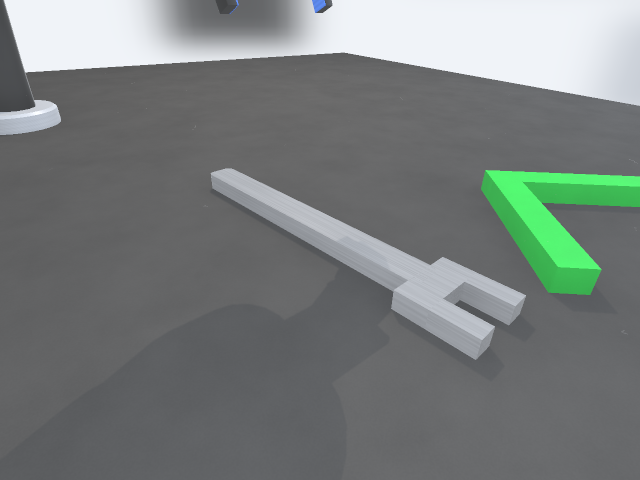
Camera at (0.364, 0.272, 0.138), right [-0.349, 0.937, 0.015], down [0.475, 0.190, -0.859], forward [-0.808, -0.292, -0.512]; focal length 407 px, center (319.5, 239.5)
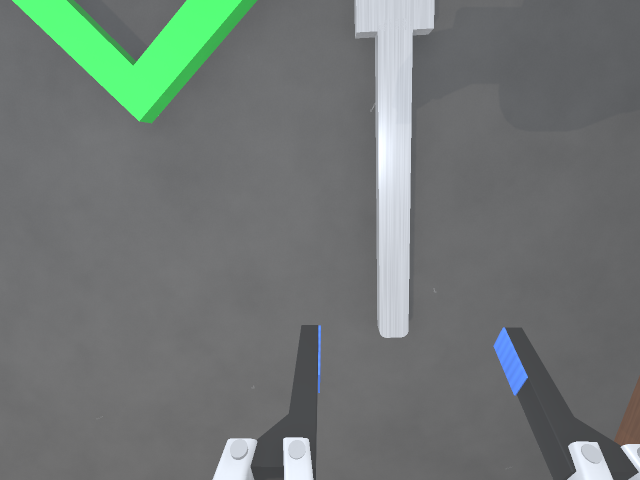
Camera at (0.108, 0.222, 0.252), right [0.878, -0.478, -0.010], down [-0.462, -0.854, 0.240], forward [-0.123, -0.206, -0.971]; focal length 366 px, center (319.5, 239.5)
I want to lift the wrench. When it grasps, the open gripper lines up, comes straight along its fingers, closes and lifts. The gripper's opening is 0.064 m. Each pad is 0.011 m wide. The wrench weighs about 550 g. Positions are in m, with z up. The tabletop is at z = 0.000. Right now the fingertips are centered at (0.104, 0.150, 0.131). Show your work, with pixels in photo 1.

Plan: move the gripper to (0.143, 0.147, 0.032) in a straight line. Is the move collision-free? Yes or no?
Path of the gripper's tip: (280, 9) to (256, 183)
Height above the table: 0.131 m to 0.032 m
Nothing is in the way.
Answer: Yes
